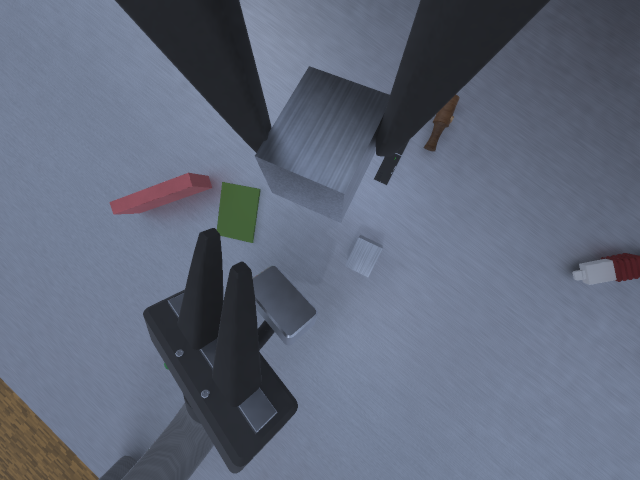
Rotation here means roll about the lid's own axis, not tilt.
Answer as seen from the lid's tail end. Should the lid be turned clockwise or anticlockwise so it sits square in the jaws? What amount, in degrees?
25.8° anticlockwise

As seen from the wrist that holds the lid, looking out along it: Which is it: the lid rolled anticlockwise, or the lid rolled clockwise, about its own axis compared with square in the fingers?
Clockwise

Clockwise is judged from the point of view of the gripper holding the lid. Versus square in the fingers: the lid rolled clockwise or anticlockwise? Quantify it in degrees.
25.8° clockwise
